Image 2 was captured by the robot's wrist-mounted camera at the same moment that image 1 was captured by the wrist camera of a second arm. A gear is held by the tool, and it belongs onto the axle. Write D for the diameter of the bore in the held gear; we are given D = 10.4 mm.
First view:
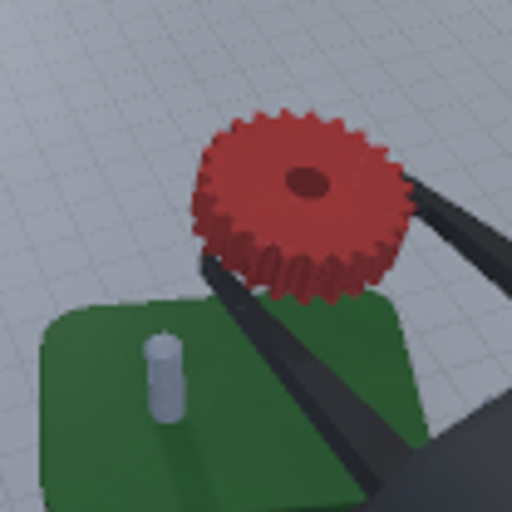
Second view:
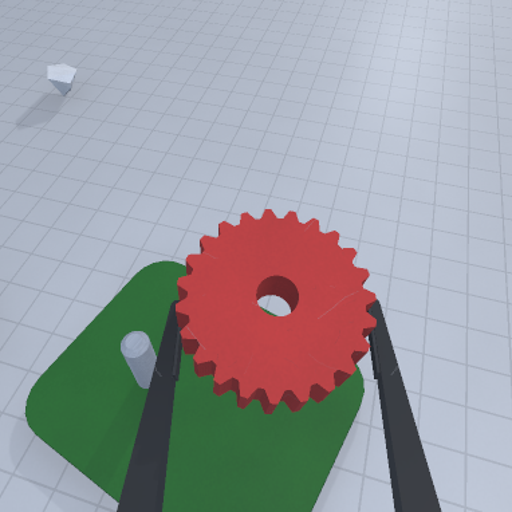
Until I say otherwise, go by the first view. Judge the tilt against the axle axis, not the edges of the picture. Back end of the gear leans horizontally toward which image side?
Right
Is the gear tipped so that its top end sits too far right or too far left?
right
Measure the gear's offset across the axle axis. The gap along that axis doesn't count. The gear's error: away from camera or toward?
Away from the camera.
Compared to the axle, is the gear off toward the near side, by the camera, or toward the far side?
Toward the far side, 24 mm.
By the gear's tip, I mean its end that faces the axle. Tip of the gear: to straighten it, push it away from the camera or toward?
Toward
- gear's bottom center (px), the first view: x=294, y=225
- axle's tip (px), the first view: x=162, y=340
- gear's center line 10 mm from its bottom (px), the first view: x=304, y=193
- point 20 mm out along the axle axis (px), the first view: x=157, y=275
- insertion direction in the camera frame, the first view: [0.06, 0.65, 0.76]
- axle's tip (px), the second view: x=133, y=341
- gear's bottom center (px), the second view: x=271, y=313
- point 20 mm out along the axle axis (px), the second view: x=116, y=304
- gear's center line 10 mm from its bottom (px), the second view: x=276, y=300
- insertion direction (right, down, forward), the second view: [0.02, 0.69, 0.73]
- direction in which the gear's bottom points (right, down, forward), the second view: [-0.09, 0.55, 0.83]
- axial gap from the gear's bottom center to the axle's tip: 12 mm
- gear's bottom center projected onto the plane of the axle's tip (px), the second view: x=272, y=335
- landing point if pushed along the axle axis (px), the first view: x=293, y=263
